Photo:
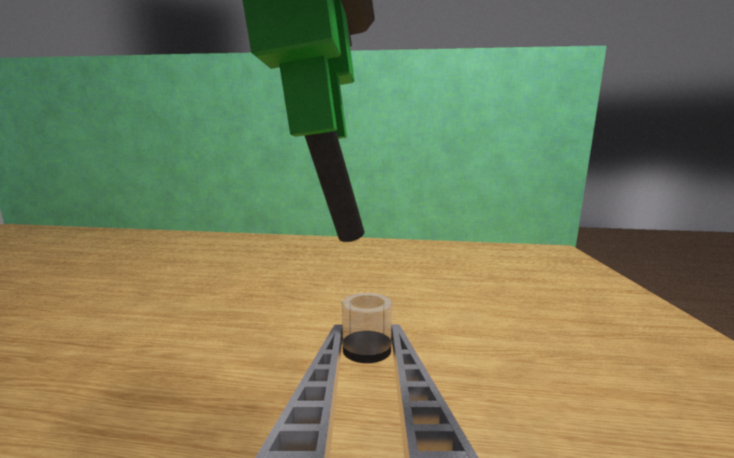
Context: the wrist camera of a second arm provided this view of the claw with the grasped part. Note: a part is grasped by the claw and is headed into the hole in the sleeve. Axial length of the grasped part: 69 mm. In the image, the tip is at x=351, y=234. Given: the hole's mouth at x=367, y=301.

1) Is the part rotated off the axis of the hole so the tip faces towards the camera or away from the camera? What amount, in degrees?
away, 20°
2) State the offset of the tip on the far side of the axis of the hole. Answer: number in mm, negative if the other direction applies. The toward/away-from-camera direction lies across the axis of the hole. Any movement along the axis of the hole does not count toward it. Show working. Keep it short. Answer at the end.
Tip at x=351, y=234, hole at x=367, y=301
Gap along the axis ≈ 32.7 mm
Pushed straight in, it lands at x=351, y=296
Its miss has a component of 5.0 px away from the camera
Scale that way ≈ 0.75 px/mm
Offset = 5.0 / 0.75 = 6.7 mm
Final answer: 6.7
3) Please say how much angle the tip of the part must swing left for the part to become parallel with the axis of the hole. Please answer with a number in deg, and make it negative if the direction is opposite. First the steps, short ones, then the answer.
Tip at x=351, y=234
50 mm back along its center line: x=321, y=137
If it were straight, that would be at x=350, y=131
The difference has a component of 26.7 px left
At about 2.22 px/mm, that's 26.7 / 2.22 = 12.0 mm
Its tail end leans asin(12.0 / 50) = 14° that way, so its tip points right
Final answer: 14
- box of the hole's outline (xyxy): [349, 295, 384, 308]
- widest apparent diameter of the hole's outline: 35 px
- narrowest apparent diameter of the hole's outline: 13 px
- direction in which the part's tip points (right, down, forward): [0.23, 0.84, 0.49]
